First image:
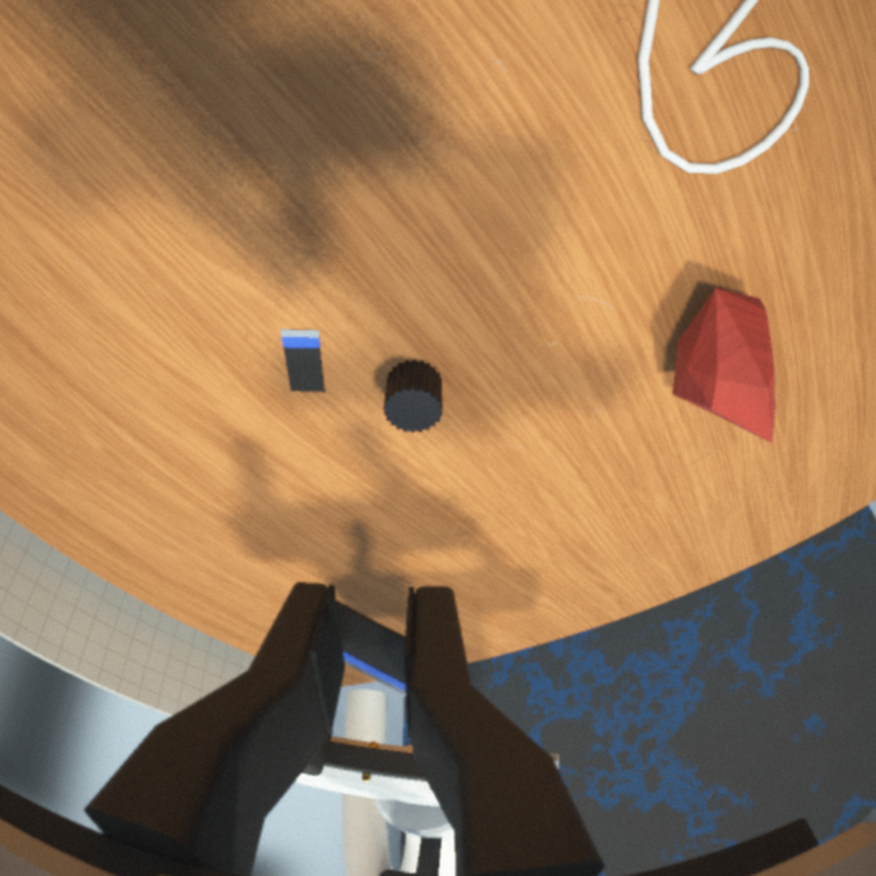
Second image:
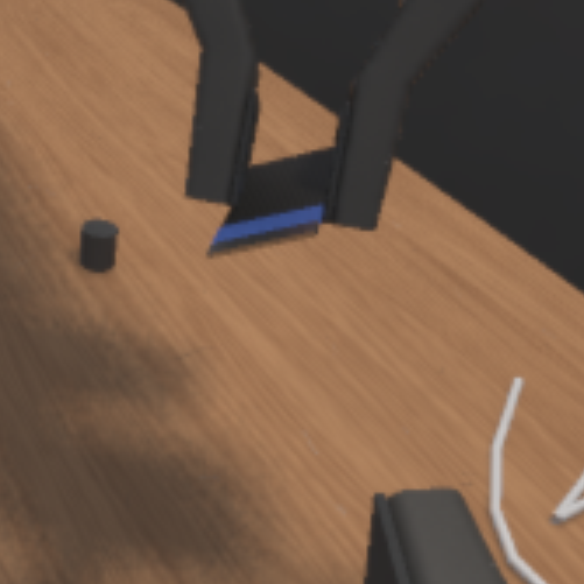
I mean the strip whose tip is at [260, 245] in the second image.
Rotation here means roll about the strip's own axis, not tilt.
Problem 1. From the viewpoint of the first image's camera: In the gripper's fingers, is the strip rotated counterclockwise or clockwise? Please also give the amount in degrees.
27 degrees clockwise
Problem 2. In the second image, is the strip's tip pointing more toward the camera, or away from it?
Toward
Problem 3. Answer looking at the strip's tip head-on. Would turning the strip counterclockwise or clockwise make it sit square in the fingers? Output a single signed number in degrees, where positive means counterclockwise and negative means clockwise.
-27
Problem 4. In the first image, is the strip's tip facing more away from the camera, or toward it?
Away
